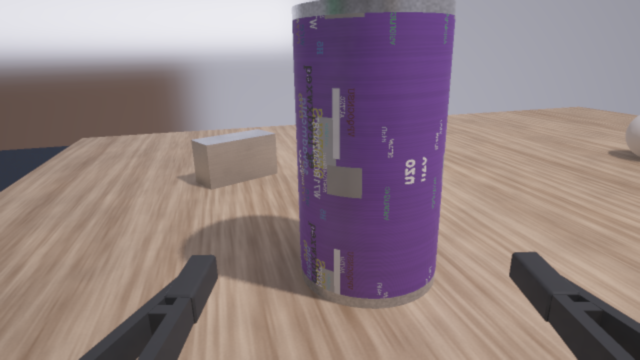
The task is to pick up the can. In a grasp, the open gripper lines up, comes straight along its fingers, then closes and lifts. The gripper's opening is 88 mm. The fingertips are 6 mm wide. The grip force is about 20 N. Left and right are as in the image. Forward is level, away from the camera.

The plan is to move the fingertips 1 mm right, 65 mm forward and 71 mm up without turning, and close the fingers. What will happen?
It's held firmly, and lifts cleanly.
